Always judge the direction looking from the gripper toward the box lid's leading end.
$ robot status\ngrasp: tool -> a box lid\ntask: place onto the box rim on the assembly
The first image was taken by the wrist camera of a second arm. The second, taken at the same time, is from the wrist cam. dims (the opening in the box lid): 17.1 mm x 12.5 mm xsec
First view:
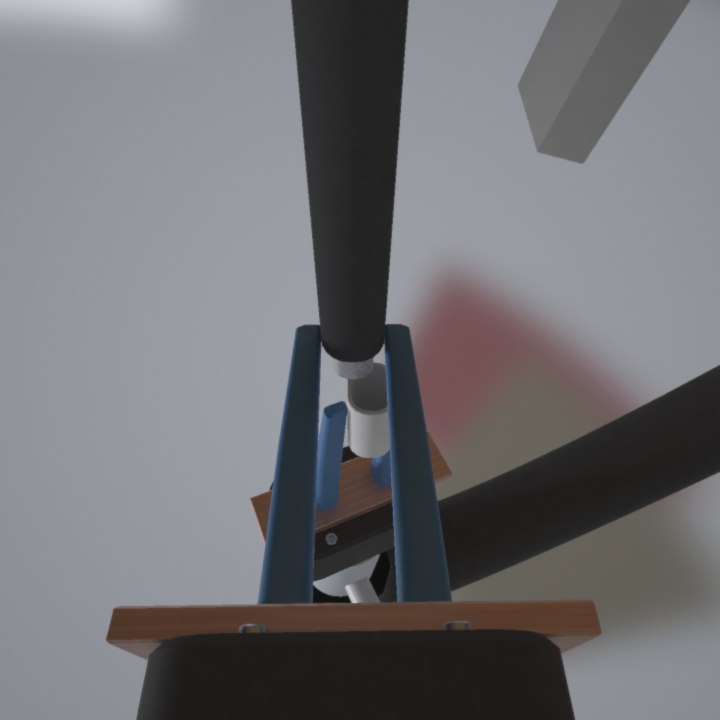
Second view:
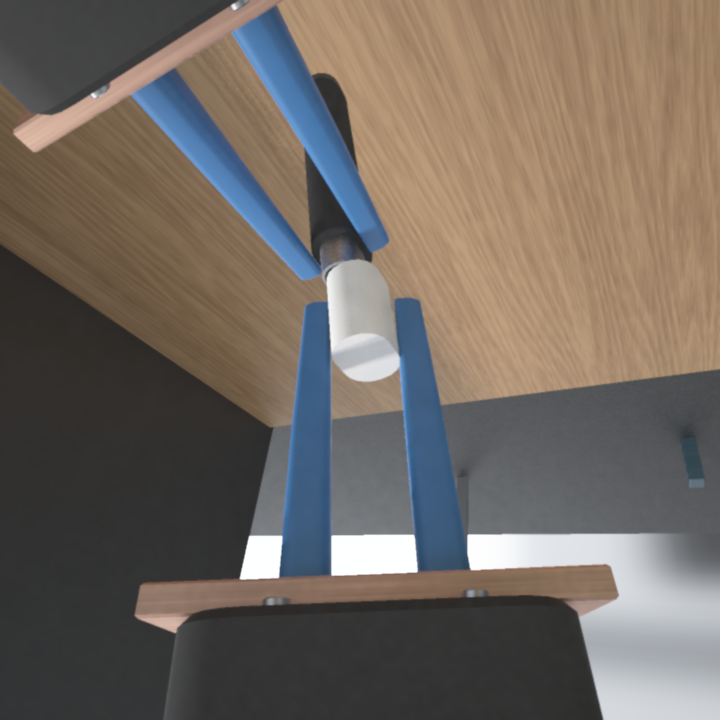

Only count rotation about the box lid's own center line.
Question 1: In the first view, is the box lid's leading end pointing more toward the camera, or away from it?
toward
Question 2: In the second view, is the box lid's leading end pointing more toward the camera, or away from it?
away
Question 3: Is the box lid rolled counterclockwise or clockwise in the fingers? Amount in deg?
24° counterclockwise
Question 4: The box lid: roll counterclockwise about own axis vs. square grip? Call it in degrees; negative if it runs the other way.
24
